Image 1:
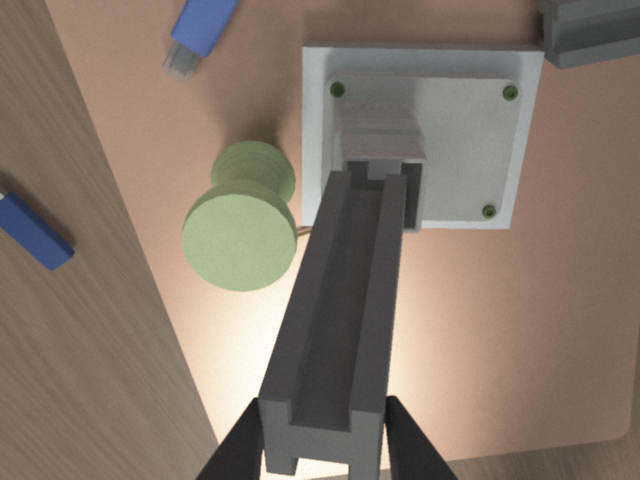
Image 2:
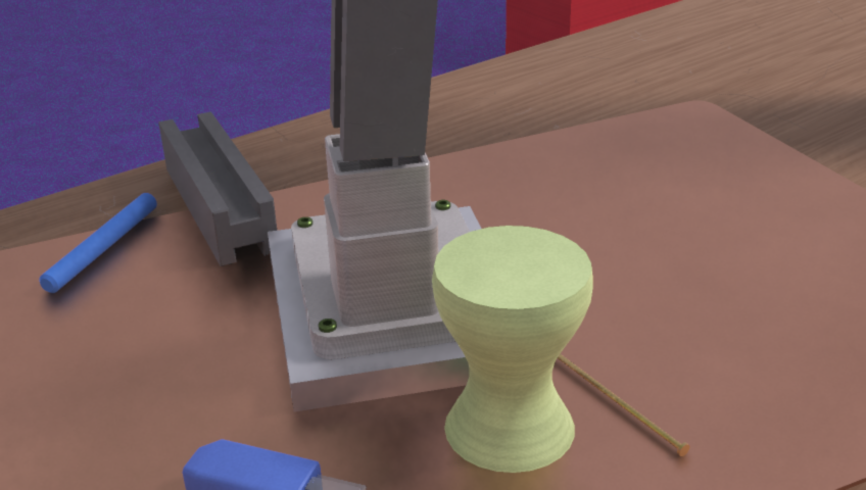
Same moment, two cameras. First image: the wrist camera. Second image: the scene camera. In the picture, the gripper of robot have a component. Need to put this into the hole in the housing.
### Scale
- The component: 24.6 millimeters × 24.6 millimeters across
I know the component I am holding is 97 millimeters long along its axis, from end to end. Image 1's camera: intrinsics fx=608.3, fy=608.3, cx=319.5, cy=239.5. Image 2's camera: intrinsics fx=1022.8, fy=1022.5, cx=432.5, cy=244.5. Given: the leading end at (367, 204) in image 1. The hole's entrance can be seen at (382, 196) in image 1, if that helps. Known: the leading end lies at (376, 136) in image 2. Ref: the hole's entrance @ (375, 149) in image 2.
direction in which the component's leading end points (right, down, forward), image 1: [0.16, -0.55, 0.82]
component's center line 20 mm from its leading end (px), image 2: (379, 79)
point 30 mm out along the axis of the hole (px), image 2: (370, 58)
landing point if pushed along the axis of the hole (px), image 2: (377, 156)
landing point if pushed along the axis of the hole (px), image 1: (366, 195)

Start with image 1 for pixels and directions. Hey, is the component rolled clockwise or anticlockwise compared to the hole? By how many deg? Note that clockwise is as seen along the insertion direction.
anticlockwise, 2°

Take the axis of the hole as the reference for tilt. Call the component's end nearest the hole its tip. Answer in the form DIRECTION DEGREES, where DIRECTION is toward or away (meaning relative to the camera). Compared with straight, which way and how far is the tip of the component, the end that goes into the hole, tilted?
toward 2

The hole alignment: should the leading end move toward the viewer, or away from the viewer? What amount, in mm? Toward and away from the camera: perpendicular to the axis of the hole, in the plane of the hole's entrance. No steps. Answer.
away, 1.6 mm

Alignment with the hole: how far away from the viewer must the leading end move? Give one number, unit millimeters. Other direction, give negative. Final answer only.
+1.6

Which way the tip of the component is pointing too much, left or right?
It points too much to the right.

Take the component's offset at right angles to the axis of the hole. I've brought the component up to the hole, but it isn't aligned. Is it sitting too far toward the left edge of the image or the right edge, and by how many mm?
The left edge, 5.4 mm

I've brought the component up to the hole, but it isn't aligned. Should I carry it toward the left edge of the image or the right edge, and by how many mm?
The right edge, 5.4 mm

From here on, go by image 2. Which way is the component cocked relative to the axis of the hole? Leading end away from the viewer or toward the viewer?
away

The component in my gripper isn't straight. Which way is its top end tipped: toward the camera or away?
Toward the camera.
